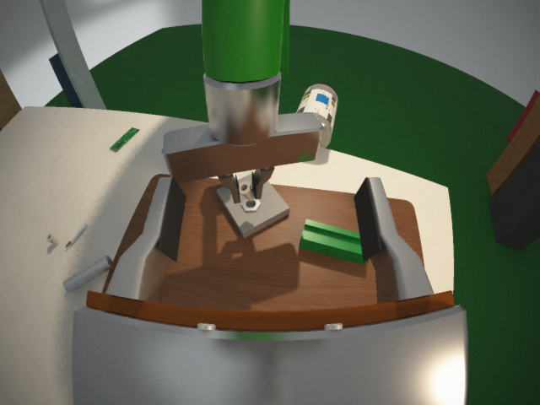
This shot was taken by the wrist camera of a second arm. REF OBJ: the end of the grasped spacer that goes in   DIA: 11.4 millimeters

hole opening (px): (250, 203)
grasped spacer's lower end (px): (251, 196)
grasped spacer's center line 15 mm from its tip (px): (245, 189)
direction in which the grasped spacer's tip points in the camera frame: [0.33, 0.47, 0.82]
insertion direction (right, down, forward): [0.02, 0.58, 0.82]
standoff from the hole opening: 28.7 mm
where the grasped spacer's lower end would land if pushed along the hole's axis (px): (253, 211)
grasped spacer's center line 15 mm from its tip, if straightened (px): (250, 188)
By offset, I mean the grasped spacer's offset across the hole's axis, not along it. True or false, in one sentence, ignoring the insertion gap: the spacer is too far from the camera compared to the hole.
False, it is not too far from the camera.
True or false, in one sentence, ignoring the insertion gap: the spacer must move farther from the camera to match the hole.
True, it must move farther from the camera.
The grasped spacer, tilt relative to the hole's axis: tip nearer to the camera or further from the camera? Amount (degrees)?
further, 2.1°
